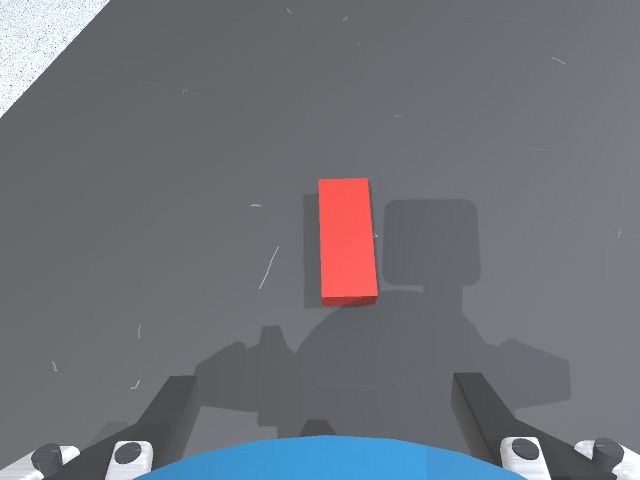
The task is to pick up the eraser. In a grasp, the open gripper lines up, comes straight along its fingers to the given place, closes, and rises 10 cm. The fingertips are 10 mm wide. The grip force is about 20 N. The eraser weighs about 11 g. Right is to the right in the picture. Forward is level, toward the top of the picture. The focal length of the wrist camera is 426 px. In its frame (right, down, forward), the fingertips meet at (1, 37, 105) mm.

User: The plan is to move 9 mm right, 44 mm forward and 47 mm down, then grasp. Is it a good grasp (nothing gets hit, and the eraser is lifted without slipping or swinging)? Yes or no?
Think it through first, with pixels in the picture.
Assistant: Open fingertips: (267, 285) and (427, 283)
Their height above the table: 11 mm
Way in: clear.
The fingers overlap it by 4 mm from their tips.
Width at the pads: 20 mm
Once gripped, the pads press on it head-on.
Weight: about 11 g
Center of mass: (345, 239)
The pads can hold that.
Answer: Yes

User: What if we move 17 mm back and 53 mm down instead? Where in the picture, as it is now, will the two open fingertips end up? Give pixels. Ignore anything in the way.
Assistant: (234, 459) and (416, 457)

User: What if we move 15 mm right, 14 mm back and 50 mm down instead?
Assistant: (277, 452) and (462, 450)

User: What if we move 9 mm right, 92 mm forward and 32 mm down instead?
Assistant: (270, 161) and (423, 159)

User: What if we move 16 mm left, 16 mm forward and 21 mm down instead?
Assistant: (173, 342) and (375, 340)
